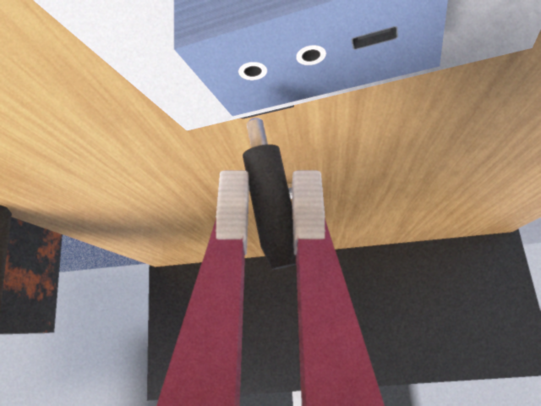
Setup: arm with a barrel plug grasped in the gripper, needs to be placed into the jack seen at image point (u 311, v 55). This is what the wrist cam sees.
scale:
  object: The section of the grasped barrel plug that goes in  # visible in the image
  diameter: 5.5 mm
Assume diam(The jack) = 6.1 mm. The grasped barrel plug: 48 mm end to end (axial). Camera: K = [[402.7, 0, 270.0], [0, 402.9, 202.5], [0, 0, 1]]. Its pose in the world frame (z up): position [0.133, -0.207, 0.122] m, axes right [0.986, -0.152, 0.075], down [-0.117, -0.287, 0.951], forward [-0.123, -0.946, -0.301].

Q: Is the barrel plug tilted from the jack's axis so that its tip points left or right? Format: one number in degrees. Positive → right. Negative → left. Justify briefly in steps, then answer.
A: Tip at (254,120)
30 mm back along its center line: (273,209)
If it were straight, that would be at (260,209)
The difference has a component of 11.9 px right
At about 3.3 px/mm, that's 11.9 / 3.3 = 3.6 mm
Its rear end leans asin(3.6 / 30) = 7° that way, so its tip points left
Answer: -7

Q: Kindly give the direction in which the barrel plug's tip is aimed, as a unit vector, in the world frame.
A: [-0.11, 0.08, -0.99]

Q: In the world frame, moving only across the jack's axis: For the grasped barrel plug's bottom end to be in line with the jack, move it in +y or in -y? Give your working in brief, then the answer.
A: Move right ≈ 19.9 mm, along [1.00, -0.07, 0.00]
Move away from the camera ≈ -7.8 mm, along [-0.07, -1.00, 0.00]
y: 19.9 × -0.07 + -7.8 × -1.0 = 6.4 mm
Answer: +y

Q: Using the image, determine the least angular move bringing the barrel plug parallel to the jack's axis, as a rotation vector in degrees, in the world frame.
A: [-5, -7, 0]

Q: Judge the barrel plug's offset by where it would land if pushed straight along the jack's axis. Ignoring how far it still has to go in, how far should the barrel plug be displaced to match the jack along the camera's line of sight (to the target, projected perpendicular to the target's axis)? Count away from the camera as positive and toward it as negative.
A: -7.8 mm

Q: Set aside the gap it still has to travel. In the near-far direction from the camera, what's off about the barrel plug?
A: It's too far from the camera.

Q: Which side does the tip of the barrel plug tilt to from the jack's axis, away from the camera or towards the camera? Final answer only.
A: Towards

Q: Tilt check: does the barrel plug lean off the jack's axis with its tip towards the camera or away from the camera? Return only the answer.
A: Towards

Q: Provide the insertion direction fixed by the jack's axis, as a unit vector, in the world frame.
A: [0.00, 0.00, -1.00]

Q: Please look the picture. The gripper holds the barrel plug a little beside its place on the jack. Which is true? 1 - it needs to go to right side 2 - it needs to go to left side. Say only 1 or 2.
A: 1

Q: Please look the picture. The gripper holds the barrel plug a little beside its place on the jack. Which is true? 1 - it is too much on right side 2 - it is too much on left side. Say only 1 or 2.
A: 2

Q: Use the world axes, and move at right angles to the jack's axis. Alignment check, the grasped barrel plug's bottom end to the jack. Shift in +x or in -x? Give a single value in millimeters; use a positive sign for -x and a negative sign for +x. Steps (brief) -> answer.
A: Move right ≈ 19.9 mm, along [1.00, -0.07, 0.00]
Move away from the camera ≈ -7.8 mm, along [-0.07, -1.00, 0.00]
x: 19.9 × 1.0 + -7.8 × -0.07 = 20.4 mm
Answer: -20.4
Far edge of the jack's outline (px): (310,61)
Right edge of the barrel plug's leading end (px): (260,119)
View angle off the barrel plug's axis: 65°
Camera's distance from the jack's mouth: 13.5 cm
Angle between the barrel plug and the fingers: 23°
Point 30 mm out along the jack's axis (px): (321,142)
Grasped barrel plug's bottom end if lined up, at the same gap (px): (316,100)
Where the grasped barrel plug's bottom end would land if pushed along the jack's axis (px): (251,77)
